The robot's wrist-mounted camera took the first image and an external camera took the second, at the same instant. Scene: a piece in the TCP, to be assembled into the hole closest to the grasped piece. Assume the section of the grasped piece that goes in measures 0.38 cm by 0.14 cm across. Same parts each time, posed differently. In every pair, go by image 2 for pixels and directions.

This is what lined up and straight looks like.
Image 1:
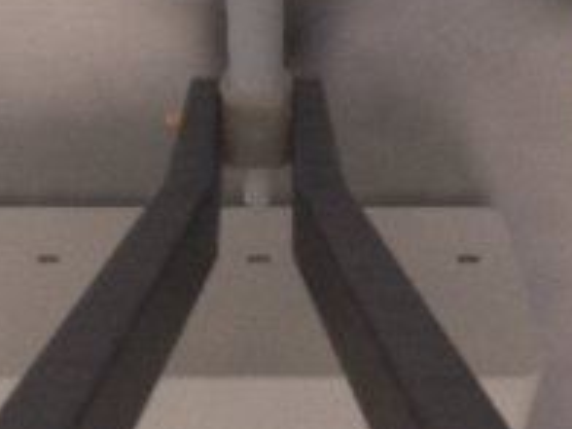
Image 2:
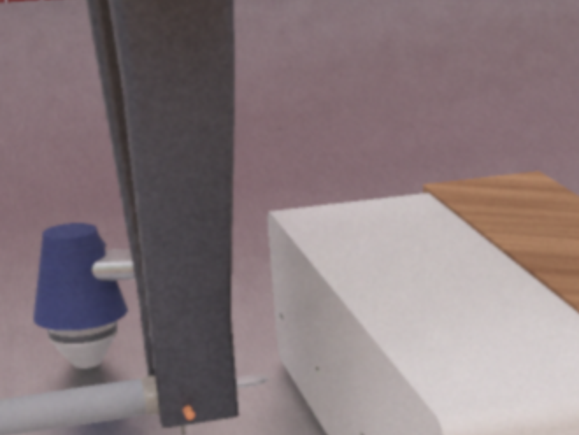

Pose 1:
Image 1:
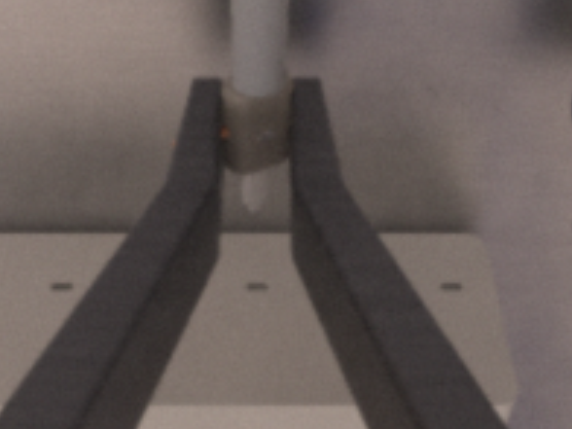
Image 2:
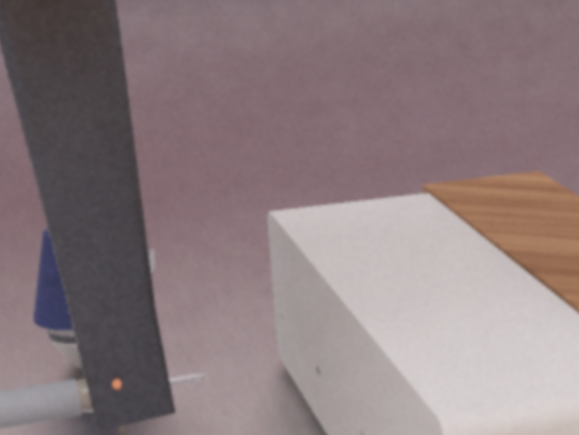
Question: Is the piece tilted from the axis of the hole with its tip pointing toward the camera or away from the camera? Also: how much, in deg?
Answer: toward, 2.2 degrees
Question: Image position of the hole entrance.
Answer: (318, 370)
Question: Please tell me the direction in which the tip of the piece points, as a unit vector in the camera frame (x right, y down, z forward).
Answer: [0.95, -0.16, 0.25]

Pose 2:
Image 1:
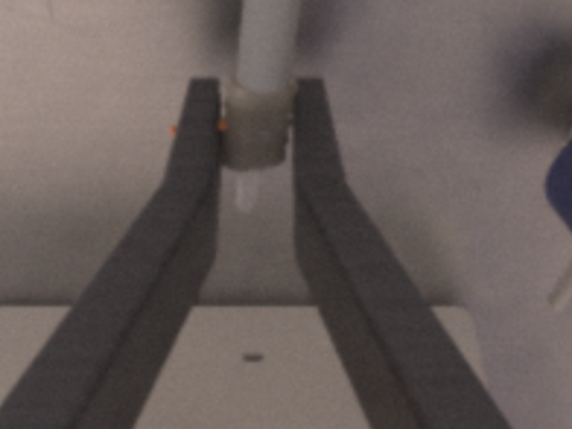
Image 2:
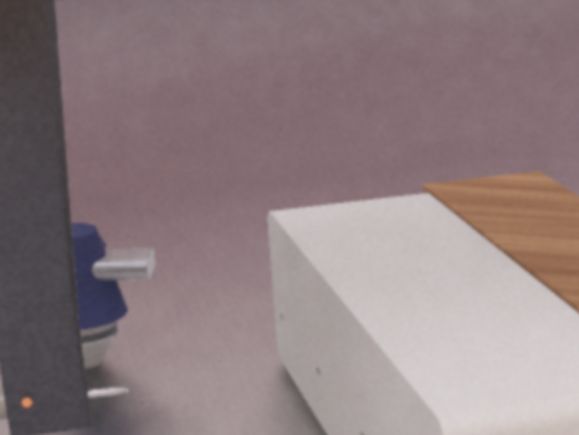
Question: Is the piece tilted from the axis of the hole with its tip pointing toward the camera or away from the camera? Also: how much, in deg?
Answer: toward, 5.9 degrees
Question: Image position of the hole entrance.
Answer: (318, 370)
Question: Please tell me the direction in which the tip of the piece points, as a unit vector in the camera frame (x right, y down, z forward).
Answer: [0.98, -0.11, 0.19]

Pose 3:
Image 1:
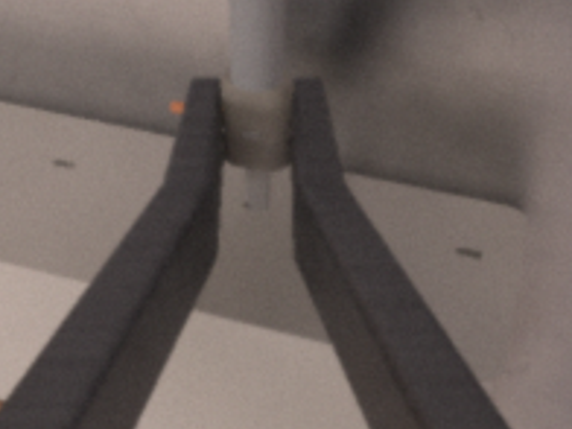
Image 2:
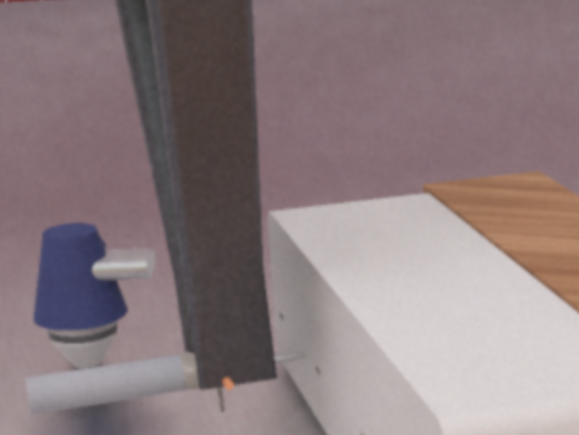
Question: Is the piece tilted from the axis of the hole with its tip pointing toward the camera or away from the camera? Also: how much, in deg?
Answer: toward, 0.4 degrees
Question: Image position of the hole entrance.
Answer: (318, 370)
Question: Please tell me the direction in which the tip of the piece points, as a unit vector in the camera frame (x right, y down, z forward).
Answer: [0.95, -0.15, 0.28]
